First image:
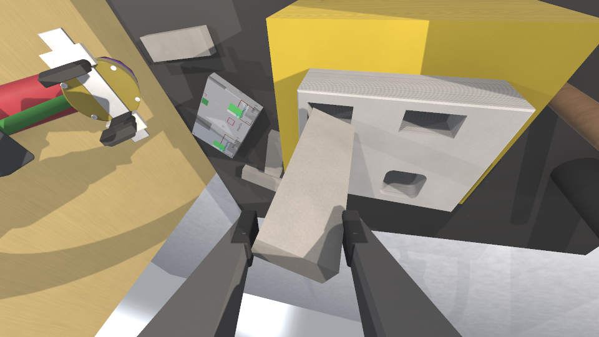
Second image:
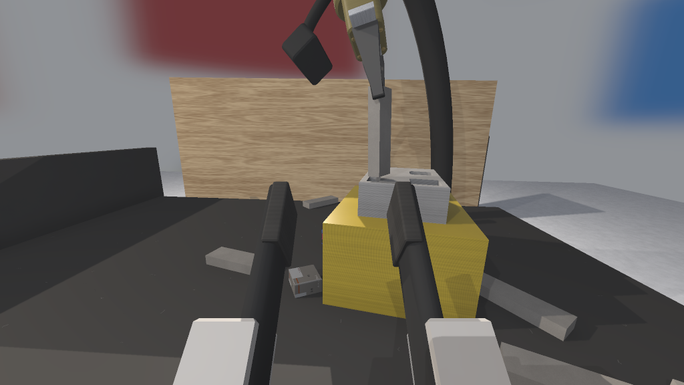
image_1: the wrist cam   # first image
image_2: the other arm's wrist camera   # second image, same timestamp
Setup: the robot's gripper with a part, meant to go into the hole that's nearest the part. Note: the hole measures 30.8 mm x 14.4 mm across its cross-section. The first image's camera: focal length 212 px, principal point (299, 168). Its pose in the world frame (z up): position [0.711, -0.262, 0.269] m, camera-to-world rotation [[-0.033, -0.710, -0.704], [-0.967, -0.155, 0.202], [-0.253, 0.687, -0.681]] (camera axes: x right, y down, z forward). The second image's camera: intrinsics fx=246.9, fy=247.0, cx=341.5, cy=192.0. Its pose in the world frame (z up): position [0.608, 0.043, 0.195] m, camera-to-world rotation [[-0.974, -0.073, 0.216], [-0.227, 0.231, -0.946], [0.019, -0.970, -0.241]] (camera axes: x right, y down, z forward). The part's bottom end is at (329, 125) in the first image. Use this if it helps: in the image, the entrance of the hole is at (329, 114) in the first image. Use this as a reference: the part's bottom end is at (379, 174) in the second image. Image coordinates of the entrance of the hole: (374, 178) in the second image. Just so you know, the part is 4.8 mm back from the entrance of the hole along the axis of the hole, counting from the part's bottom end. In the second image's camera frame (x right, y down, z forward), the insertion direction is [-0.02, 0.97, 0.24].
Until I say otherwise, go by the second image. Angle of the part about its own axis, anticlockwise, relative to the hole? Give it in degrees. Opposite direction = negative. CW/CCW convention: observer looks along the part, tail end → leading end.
-20.9
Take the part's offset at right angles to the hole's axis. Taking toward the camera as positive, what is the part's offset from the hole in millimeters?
-1 mm
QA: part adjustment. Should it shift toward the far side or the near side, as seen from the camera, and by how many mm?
Near side, 1 mm
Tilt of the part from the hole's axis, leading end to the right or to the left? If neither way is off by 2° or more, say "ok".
Right
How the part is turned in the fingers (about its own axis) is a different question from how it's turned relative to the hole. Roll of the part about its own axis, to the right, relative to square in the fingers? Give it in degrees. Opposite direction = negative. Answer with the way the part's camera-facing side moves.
-19.6
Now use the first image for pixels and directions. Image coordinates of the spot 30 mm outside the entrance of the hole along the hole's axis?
(321, 140)
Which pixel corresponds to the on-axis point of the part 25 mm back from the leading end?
(323, 146)
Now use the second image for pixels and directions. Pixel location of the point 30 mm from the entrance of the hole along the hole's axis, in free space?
(375, 153)
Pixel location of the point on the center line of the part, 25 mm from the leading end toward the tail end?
(379, 153)
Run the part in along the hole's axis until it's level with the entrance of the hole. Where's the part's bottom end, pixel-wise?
(379, 178)
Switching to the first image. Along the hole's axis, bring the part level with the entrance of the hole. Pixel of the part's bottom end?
(330, 121)
